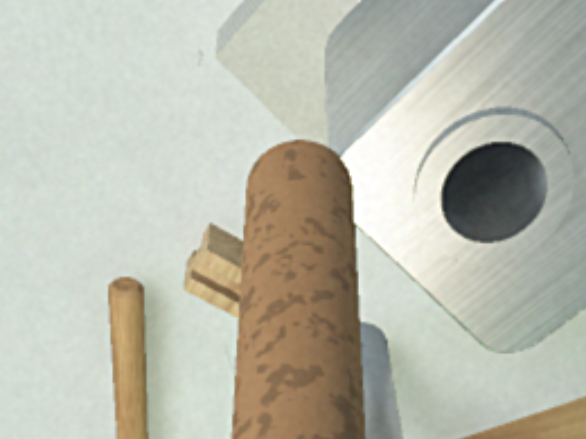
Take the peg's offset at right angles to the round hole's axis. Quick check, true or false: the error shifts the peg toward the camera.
True
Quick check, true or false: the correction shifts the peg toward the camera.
False
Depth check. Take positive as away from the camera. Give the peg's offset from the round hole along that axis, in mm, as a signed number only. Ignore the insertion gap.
-11.2
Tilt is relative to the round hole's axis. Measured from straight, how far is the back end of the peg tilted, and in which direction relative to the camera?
3°, away from the camera
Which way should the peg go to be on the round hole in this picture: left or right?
right
